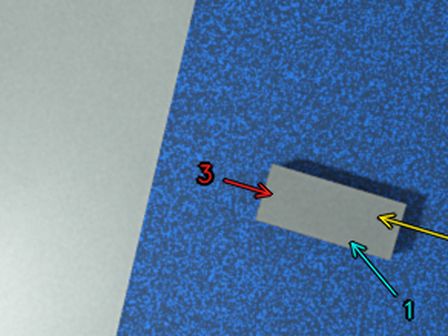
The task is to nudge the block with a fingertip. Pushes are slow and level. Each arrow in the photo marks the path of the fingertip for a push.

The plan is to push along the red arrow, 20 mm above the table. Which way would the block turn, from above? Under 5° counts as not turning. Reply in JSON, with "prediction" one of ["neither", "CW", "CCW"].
{"prediction": "neither"}
